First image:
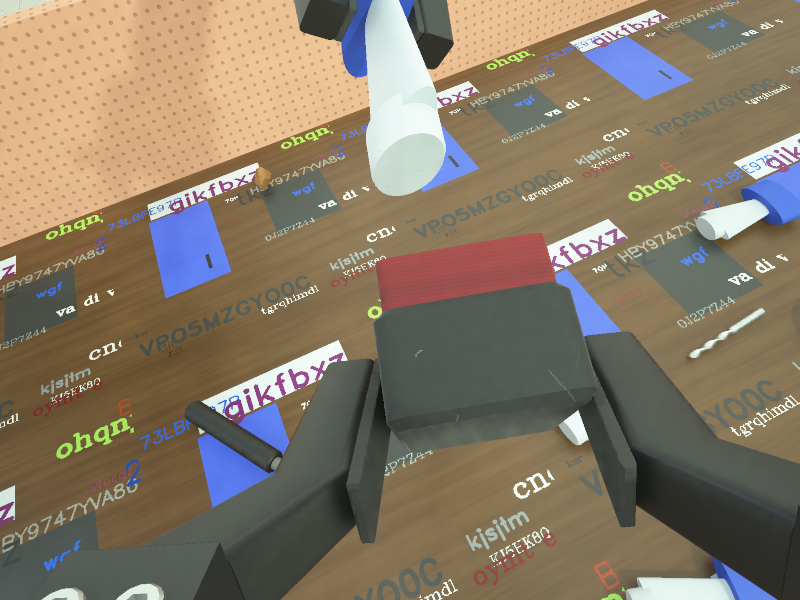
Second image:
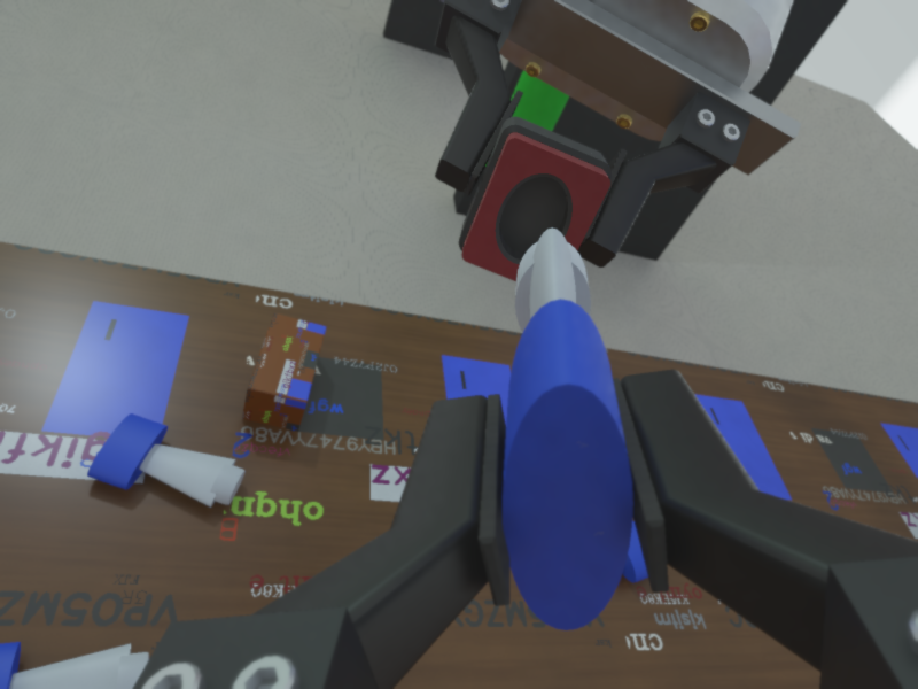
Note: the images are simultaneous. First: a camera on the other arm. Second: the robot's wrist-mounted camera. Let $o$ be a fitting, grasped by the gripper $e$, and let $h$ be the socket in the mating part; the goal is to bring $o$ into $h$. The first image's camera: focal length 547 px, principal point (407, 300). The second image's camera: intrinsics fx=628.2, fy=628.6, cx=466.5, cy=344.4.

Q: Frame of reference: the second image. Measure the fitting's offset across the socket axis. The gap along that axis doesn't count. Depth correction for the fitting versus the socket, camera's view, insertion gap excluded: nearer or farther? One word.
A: nearer

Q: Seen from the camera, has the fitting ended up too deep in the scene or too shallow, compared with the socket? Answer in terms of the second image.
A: Too deep

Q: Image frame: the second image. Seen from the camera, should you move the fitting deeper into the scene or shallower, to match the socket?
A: Shallower

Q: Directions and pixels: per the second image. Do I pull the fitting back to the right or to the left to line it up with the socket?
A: left

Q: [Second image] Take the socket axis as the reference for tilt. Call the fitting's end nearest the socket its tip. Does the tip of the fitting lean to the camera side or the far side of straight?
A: It leans to the camera side, by 3.5°.

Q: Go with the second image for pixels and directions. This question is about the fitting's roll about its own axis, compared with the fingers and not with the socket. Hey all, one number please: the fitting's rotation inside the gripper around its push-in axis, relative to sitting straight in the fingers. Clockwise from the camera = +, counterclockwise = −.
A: 6.8°

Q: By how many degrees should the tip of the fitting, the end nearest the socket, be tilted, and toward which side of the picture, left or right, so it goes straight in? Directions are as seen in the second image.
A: 1.6° to the left

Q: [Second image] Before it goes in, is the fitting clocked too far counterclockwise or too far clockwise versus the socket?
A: counterclockwise
